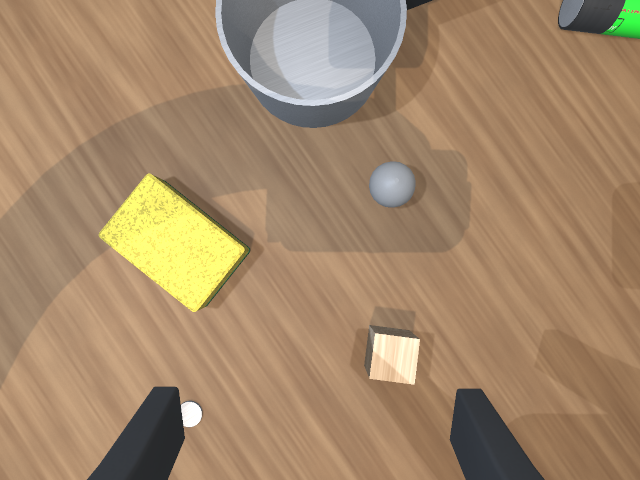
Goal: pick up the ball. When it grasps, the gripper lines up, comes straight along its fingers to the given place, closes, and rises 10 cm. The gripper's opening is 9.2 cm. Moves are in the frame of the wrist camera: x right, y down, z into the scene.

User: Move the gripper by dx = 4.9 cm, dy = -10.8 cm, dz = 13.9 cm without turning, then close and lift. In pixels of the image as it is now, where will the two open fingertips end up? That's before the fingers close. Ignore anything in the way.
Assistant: (323, 170) and (455, 171)

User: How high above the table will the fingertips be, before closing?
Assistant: 2.0 cm

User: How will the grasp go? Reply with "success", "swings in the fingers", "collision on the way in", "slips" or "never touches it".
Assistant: success
